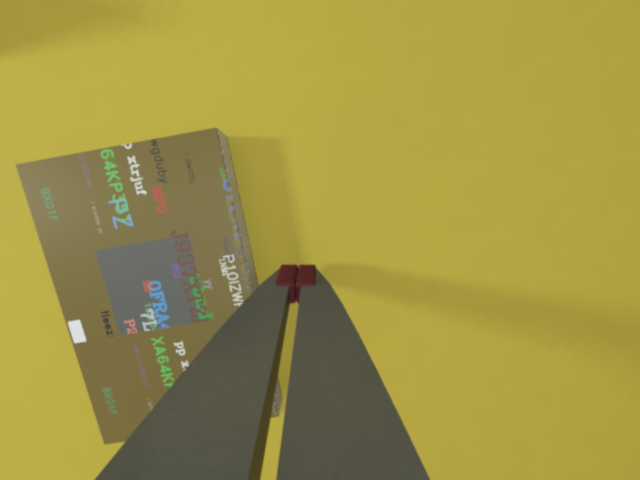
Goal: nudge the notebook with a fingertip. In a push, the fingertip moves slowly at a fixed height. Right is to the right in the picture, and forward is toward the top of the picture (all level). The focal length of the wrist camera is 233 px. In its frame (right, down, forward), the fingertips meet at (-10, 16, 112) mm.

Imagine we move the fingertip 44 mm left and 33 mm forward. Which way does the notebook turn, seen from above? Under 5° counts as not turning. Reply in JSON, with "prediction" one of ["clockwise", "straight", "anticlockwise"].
{"prediction": "anticlockwise"}

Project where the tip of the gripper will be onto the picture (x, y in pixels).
(202, 205)

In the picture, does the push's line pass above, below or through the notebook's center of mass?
Above it
